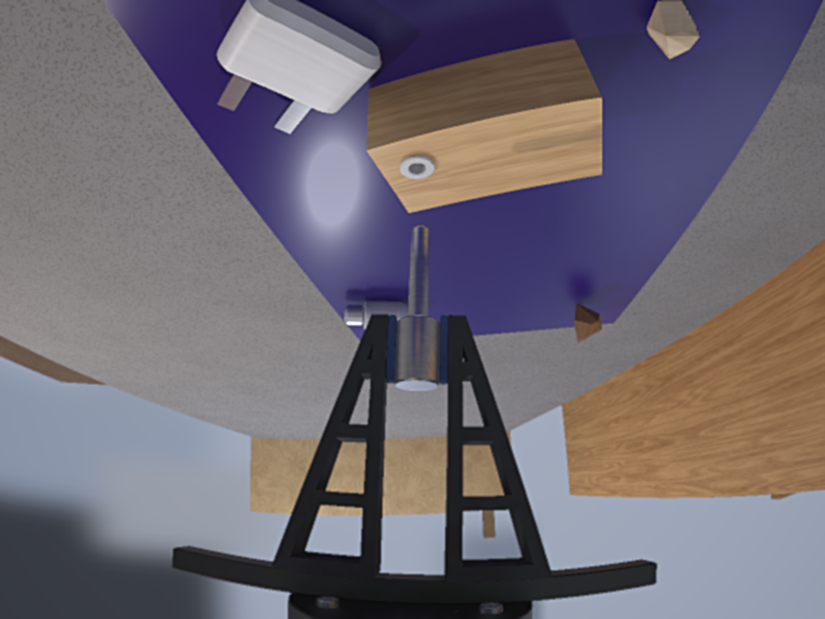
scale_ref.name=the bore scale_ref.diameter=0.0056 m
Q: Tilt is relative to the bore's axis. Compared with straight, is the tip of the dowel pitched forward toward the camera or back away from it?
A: The tip is pitched back away from the camera.
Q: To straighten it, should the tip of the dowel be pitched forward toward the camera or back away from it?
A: The tip should be pitched forward toward the camera.
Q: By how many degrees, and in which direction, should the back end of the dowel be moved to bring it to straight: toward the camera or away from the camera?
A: 3°, away from the camera
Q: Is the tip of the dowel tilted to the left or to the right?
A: The tip is tilted to the right.
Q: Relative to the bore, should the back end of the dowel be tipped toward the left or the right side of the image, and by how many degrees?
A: Toward the right side, 4 degrees
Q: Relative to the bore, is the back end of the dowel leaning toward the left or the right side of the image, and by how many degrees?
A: Toward the left side, 4 degrees
